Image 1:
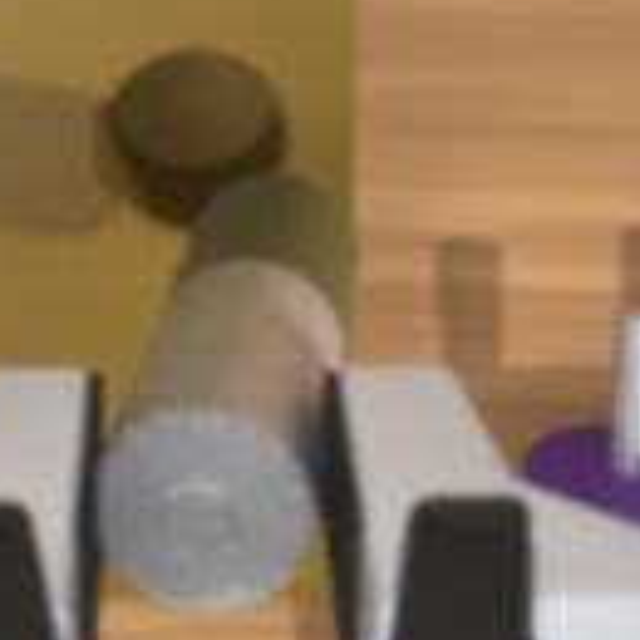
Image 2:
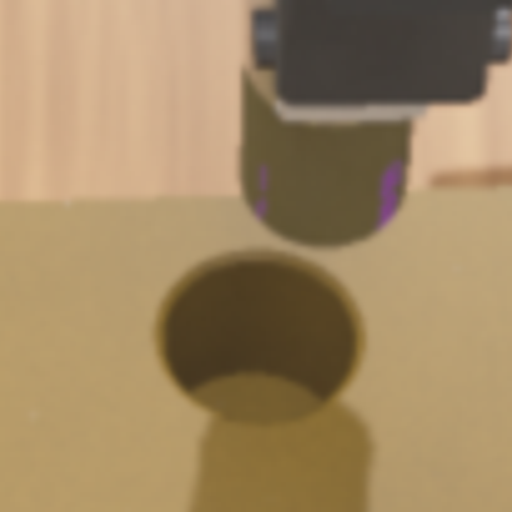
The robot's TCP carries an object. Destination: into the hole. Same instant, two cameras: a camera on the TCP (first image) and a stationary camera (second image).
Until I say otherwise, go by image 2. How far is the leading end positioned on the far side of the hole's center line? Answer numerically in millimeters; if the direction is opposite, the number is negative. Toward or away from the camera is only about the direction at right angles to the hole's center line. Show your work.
Image 2: leading end at (323,174), hole at (259,336)
Image 1: leading end at (275,252), hole at (192,144)
Let g be the gap along the axis, d the offset away from image 2's camera, and s the offset to the right in image 2
s ≈ 4.5 mm
In image 2 it looks 13.8 mm out along the axis: 0.56 g + 0.83 d - 0.01 s = 13.8
In image 1 it looks 6.9 mm across the axis (right is positive): 0.99 d - 0.12 s = 6.9
Solving: g = 13.6 mm, d = 7.5 mm
Answer: +7.5

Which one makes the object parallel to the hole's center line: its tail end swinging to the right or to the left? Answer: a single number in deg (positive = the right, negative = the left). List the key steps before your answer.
Leading end at (323,174)
10 mm back along its center line: (326,119)
If it were straight, that would be at (328,105)
The difference has a component of 0.7 px to the left
At about 12.14 px/mm, that's 0.7 / 12.14 = 0.1 mm
Its tail end leans asin(0.1 / 10) = 1° that way, so its leading end points to the right
Answer: +1

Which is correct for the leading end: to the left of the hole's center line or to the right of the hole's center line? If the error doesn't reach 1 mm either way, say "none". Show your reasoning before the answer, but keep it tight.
Leading end at (323,174), hole at (259,336)
Gap along the axis ≈ 13.8 mm
Pushed straight in, it lands at (317,267)
Its miss has a component of 53.0 px to the right
Scale that way ≈ 11.73 px/mm
Offset = 53.0 / 11.73 = 4.5 mm
Answer: right
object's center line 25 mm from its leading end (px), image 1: (244,363)
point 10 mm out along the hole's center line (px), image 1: (193,180)
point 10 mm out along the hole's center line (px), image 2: (263,269)
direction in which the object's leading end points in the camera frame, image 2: [0.04, 0.50, 0.86]
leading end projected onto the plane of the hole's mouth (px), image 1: (268,199)

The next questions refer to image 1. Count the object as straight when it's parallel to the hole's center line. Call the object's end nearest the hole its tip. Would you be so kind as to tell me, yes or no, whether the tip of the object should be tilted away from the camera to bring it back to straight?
No

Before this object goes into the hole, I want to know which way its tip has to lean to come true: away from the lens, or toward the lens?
Toward the lens
